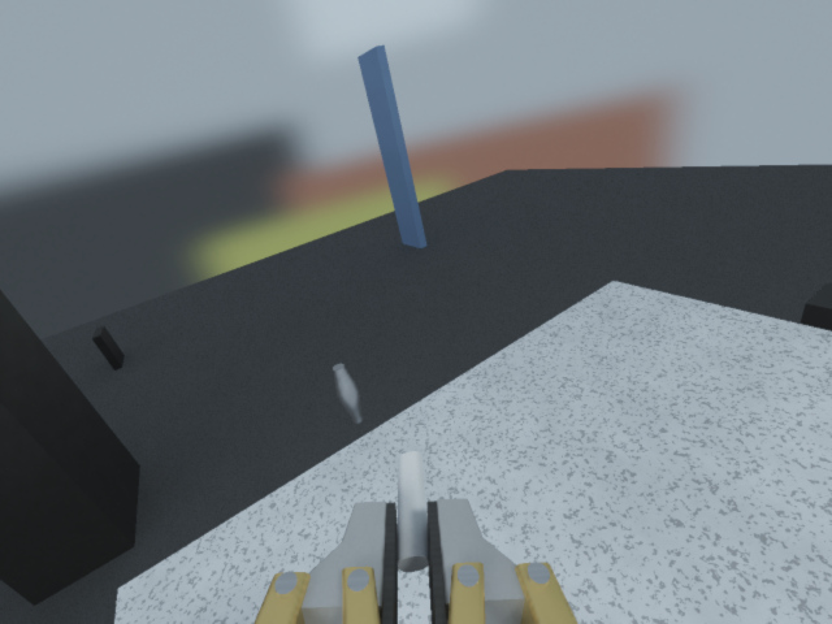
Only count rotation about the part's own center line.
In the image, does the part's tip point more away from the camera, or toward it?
away
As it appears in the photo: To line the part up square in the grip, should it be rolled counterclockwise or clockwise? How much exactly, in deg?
19° clockwise
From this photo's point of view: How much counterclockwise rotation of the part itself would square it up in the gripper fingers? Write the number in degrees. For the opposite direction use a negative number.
-19
